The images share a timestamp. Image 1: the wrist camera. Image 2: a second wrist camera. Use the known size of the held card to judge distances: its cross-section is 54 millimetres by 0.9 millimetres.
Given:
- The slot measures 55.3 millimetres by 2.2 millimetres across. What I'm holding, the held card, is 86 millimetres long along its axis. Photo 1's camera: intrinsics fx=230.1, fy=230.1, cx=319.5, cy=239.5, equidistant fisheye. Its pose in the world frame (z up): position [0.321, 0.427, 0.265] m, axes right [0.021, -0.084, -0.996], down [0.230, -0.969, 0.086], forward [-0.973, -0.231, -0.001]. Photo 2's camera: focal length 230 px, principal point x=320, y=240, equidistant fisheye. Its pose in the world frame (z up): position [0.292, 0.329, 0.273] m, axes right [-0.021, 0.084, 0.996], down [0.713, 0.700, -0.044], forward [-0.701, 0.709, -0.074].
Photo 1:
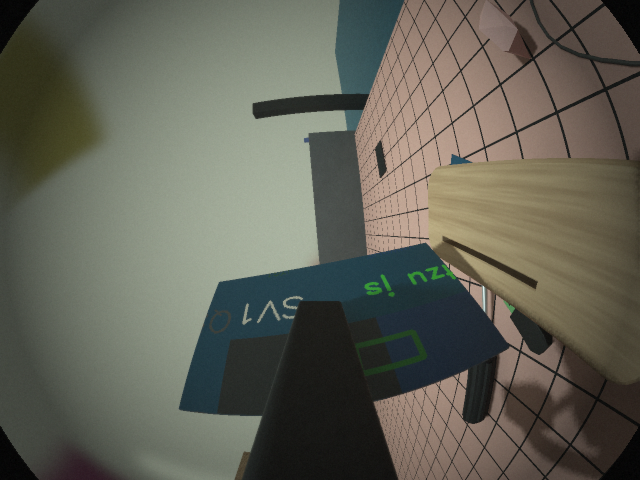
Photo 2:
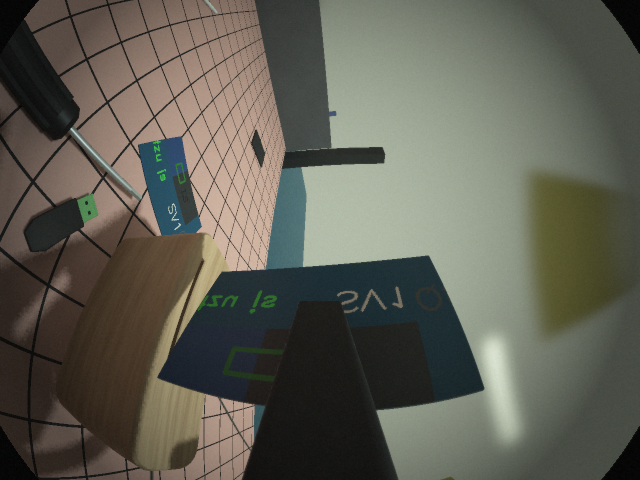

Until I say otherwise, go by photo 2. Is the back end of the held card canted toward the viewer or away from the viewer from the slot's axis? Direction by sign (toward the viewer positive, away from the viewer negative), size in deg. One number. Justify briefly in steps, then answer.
If it were straight, the held card would be seen about 54° from end-on
It's seen about 48° from end-on
Its back end leans 54 - 48 = 6° toward the viewer, so its tip points away from the viewer
=> 6

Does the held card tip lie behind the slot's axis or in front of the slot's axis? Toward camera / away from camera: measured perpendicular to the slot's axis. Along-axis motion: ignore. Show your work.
Photo 2: tip at x=192, y=316, slot at x=184, y=310
Photo 1: tip at x=462, y=284, slot at x=478, y=256
Let g be the gap along the axis, d the offset away from photo 2's camera, and s the offset downward in photo 2
s ≈ 2.2 mm
In photo 2 it looks 3.1 mm out along the axis: 0.79 g + 0.61 d - 0.01 s = 3.1
In photo 1 it looks 8.4 mm across the axis (down is positive): -1.0 d - 0.04 s = 8.4
Solving: g = 10.5 mm, d = -8.5 mm
=> in front

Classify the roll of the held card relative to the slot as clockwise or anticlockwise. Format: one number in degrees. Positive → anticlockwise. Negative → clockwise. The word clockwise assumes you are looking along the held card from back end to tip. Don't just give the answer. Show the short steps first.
Across its tip, its midline runs from x=159, y=374 to x=220, y=274
Matched to the slot, that would run from x=173, y=383 to x=213, y=262
So it's rolled about 16° clockwise
=> -16

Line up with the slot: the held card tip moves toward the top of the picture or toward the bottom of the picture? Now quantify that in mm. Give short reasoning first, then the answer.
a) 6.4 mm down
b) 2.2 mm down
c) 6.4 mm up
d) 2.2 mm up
Tip at x=192, y=316, slot at x=184, y=310
Gap along the axis ≈ 10.5 mm
Pushed straight in, it lands at x=171, y=314
Its miss has a component of 5.5 px toward the bottom of the picture
Scale that way ≈ 2.47 px/mm
Offset = 5.5 / 2.47 = 2.2 mm
=> d

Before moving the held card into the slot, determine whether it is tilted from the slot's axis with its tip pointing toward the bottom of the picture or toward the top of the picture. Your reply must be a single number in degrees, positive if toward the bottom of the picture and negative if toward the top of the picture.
1
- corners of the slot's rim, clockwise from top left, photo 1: x=441, y=236, x=536, y=281, x=534, y=289, x=441, y=240
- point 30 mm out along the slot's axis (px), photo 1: x=403, y=266
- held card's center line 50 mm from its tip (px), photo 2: x=331, y=320
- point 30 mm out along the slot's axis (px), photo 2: x=249, y=315
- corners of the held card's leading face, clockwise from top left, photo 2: x=219, y=273, x=220, y=275, x=160, y=375, x=158, y=373
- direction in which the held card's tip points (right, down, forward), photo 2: [-0.98, 0.09, 0.16]
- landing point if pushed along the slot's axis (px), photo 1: x=485, y=279
